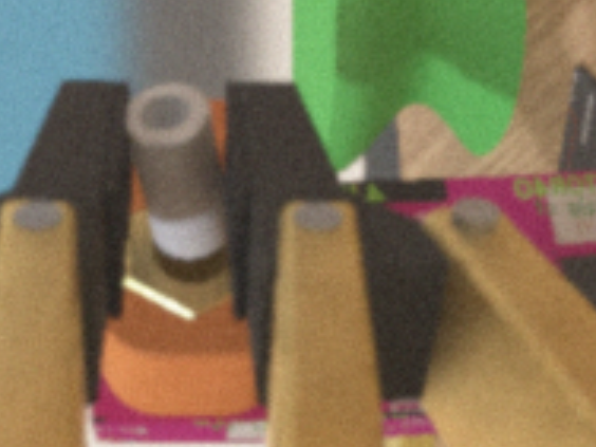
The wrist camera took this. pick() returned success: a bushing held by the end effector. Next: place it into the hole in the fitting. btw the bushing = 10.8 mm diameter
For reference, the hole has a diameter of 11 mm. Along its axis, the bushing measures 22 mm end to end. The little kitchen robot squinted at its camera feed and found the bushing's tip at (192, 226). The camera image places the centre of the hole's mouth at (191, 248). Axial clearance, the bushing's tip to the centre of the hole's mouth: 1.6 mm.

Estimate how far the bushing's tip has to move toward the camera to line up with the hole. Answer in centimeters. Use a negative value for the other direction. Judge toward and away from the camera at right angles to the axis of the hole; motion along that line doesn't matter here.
0.2
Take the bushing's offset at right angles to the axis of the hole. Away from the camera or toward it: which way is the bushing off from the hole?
away
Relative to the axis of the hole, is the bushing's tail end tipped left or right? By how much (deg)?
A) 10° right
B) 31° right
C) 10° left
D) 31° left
C
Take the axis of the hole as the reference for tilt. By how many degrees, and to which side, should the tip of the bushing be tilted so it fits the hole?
10° to the left
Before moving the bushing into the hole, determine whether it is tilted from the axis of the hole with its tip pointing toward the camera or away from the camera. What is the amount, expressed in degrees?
12° toward
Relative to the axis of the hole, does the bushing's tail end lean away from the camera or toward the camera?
away
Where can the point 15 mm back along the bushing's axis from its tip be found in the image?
(174, 151)
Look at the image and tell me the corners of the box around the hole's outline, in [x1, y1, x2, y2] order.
[151, 213, 231, 284]
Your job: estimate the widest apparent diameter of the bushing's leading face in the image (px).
79
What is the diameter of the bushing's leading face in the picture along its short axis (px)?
59
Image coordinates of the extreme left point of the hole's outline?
(151, 246)
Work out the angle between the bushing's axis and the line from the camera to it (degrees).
40
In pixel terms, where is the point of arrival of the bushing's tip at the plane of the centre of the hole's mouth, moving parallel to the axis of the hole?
(192, 231)
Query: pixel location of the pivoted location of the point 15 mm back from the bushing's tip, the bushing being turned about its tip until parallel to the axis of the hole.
(194, 170)
